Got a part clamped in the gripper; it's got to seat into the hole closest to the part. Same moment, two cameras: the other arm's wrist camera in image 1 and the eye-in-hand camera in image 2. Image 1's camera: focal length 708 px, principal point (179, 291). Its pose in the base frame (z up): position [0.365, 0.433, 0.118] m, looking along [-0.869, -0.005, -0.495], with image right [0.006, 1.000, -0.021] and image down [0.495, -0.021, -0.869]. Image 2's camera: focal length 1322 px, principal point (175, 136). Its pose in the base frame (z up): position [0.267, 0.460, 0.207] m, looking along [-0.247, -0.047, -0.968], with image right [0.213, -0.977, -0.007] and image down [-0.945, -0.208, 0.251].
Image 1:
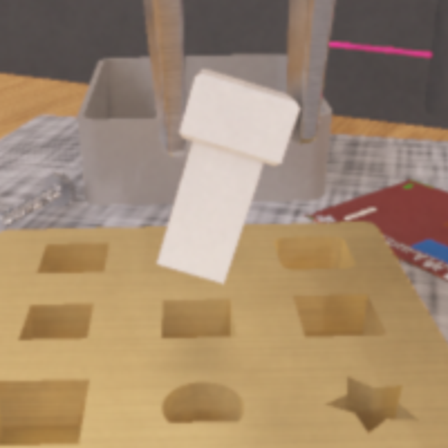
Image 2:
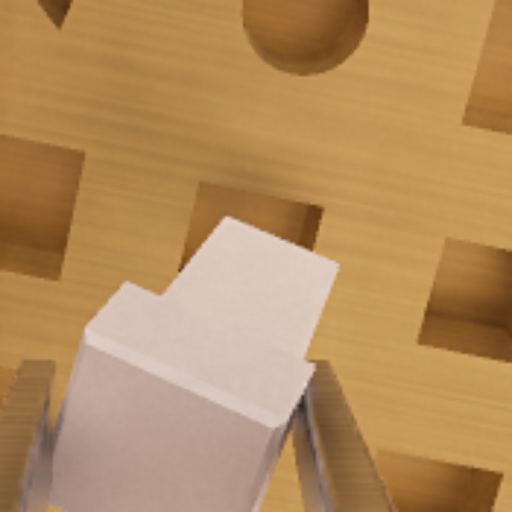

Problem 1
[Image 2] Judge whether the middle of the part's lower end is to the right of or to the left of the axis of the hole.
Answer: right
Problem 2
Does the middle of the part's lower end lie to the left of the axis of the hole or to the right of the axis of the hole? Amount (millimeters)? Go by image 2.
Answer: right, 1.6 mm
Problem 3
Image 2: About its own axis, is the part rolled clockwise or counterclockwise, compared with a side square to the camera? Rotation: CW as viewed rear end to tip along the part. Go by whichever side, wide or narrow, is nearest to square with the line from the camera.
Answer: counterclockwise
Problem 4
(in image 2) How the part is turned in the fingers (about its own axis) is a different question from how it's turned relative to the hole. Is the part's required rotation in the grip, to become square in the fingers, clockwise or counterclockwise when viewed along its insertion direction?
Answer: Counterclockwise
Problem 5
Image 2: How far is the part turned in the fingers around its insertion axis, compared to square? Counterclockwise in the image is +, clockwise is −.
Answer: -17°
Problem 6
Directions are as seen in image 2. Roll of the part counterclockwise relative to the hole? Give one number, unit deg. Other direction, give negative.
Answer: -5
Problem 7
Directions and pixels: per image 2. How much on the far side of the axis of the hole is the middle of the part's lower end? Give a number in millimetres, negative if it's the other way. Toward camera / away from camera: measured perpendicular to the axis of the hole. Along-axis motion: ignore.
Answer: -0.4
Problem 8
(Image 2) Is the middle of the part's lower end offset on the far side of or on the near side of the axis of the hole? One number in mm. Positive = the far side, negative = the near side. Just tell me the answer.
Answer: -0.4
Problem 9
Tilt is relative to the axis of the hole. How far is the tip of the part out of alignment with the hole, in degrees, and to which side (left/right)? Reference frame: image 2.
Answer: 19 degrees, right
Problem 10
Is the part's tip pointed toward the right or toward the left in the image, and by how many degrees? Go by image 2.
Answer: Toward the right, 19°
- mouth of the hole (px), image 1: (197, 317)
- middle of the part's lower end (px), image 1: (192, 262)
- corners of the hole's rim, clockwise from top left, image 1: (162, 300), (230, 298), (236, 336), (161, 338)
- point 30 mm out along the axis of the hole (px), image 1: (196, 215)
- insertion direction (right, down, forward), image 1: [0.02, 0.87, 0.49]
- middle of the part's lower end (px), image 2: (264, 290)
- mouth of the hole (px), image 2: (247, 253)
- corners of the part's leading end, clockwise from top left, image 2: (226, 215), (340, 264), (301, 364), (192, 316)
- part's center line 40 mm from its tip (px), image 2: (169, 438)
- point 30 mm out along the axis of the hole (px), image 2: (258, 331)
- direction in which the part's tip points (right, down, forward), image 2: [0.33, -0.31, 0.89]
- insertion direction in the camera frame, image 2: [0.01, -0.25, 0.97]
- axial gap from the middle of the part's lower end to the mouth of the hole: 17.2 mm
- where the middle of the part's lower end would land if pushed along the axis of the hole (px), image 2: (257, 249)
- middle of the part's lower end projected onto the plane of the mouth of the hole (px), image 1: (192, 319)
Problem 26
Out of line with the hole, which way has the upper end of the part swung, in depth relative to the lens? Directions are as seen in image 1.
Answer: Away from the lens
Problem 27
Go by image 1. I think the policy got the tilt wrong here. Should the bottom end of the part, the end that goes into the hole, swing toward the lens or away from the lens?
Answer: away
